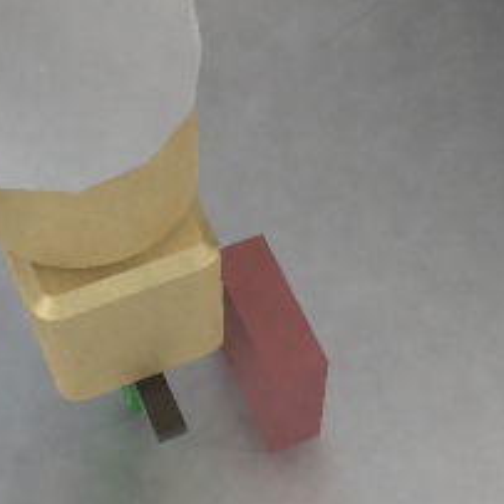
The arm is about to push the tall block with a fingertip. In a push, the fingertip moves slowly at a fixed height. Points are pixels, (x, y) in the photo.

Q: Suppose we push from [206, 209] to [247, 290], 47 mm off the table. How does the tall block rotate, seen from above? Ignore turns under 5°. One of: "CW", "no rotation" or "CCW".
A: no rotation
